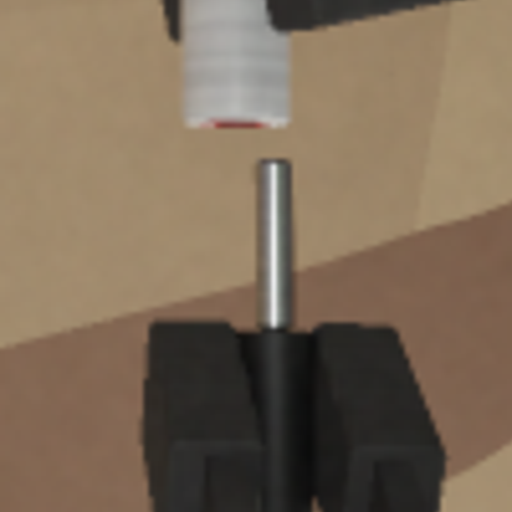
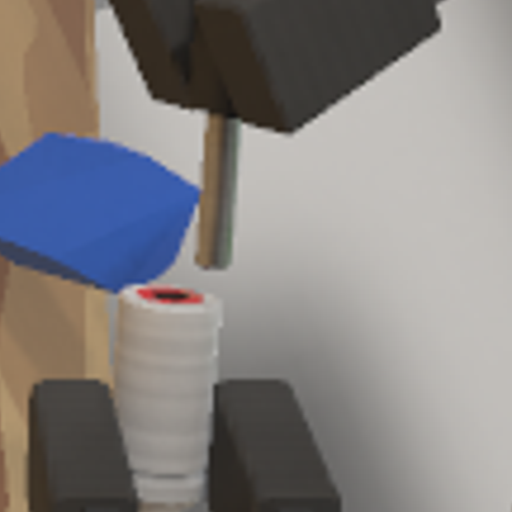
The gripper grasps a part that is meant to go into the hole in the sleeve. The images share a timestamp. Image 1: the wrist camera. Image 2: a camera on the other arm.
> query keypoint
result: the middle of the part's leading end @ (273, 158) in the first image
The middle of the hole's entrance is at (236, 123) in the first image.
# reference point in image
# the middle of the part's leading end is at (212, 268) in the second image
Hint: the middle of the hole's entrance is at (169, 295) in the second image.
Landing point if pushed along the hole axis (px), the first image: (273, 122)
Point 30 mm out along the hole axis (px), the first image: (236, 407)
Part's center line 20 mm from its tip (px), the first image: (274, 350)

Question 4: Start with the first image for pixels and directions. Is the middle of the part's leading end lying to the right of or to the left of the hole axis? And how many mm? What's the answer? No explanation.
Right, 3.9 mm

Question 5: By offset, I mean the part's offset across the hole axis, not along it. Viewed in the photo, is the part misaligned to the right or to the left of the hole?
Right
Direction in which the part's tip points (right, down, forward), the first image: [0.02, -0.99, 0.16]

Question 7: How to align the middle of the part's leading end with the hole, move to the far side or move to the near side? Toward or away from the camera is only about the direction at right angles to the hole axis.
Far side

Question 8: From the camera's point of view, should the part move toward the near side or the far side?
Toward the far side.
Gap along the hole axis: 3.9 mm
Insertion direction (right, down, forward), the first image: [0.02, -0.99, 0.16]
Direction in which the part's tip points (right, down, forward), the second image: [-0.05, 0.99, 0.12]
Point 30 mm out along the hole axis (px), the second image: (190, 33)
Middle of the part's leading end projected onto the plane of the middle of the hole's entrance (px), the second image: (209, 302)
